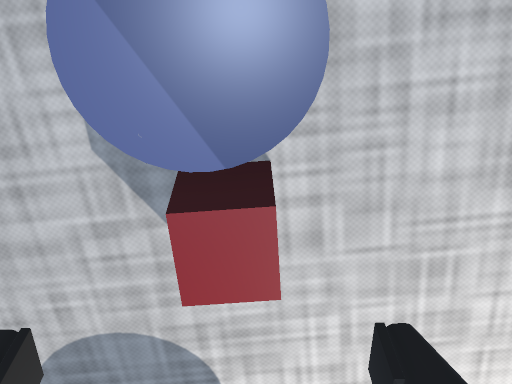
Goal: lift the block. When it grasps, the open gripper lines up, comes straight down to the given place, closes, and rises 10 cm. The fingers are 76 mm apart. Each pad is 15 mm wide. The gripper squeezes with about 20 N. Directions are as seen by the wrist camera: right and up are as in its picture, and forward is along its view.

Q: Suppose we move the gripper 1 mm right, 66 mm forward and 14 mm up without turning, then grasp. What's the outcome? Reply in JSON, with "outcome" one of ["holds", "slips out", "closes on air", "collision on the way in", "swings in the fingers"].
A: {"outcome": "holds"}
